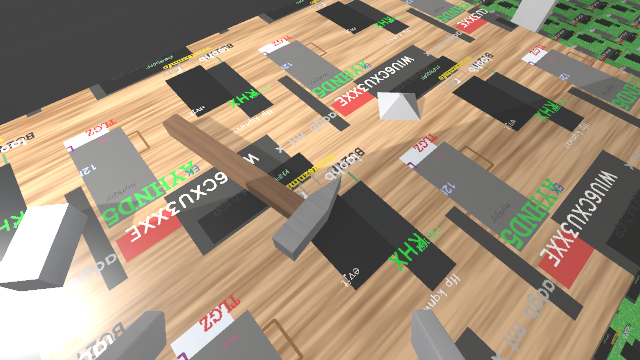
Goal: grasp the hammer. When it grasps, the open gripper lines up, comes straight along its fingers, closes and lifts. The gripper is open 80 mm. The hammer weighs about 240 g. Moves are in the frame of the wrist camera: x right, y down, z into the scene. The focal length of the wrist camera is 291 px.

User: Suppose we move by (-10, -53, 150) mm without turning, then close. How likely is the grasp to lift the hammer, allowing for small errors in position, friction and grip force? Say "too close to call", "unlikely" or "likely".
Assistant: unlikely
